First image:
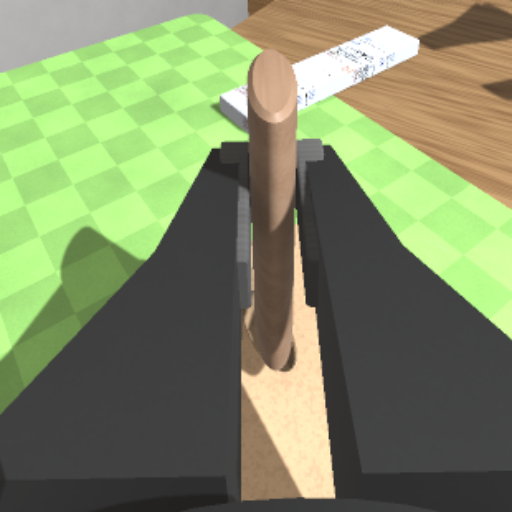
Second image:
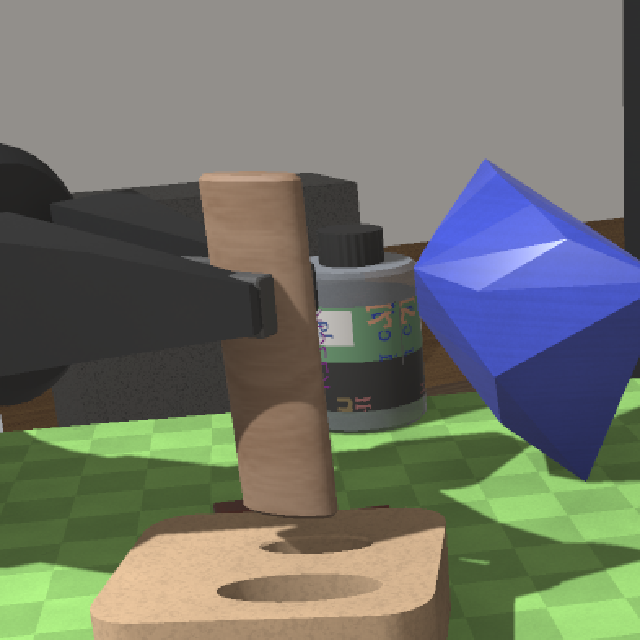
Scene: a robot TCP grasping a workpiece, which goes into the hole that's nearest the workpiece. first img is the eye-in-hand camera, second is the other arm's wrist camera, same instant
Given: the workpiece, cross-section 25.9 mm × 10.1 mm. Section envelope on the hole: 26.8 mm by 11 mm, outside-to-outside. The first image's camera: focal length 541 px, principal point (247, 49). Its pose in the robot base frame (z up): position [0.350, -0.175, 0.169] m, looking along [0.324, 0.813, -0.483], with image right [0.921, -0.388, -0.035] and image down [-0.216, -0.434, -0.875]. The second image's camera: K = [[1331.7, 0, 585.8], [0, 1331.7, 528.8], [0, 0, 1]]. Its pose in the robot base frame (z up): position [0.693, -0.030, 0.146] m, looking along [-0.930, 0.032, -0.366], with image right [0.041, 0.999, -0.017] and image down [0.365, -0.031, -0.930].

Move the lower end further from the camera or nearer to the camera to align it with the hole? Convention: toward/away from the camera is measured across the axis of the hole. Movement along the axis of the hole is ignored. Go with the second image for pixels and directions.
nearer
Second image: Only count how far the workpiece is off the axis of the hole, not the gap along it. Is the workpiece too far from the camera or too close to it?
Too far from the camera, by 1.4 mm.
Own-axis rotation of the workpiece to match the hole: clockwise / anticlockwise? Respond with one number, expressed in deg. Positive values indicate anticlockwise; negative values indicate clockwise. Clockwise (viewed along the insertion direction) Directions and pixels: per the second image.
23
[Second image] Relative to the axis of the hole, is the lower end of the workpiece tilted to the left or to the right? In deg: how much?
right, 1 degree
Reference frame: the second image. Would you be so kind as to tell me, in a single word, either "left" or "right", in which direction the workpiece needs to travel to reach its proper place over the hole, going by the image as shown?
right
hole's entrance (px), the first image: (267, 326)
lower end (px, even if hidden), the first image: (273, 325)
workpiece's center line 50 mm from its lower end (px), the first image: (272, 189)
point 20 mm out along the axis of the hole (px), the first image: (265, 280)
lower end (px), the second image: (291, 511)
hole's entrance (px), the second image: (316, 544)
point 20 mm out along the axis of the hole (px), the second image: (309, 466)
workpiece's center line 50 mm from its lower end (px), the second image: (265, 307)
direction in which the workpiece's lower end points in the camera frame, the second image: [0.04, 0.93, 0.37]
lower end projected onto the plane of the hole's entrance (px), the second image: (294, 544)
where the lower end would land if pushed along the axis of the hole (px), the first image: (274, 344)
